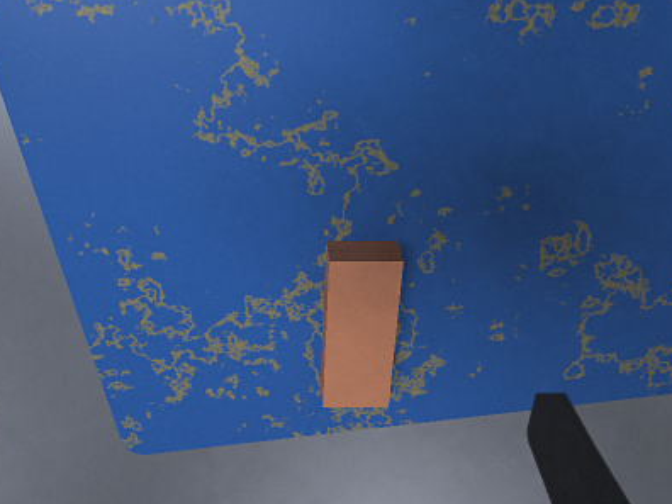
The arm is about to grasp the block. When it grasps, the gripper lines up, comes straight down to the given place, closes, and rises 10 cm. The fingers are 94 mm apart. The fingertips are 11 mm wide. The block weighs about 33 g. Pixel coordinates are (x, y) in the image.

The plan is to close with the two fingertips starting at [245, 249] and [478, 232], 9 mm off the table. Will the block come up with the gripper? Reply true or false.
false
